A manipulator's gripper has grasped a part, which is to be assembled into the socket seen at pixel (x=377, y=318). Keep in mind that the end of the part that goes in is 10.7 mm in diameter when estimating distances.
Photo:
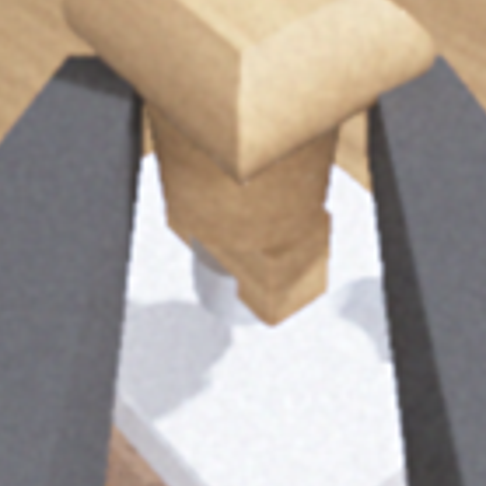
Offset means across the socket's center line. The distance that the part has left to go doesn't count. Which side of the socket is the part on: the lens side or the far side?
the lens side

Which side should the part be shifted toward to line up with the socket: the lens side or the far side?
the far side

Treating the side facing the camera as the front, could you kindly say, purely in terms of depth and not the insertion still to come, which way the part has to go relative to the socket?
Toward the back

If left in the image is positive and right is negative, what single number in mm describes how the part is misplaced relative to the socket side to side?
+14 mm

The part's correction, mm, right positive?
14 mm

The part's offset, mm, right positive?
-14 mm
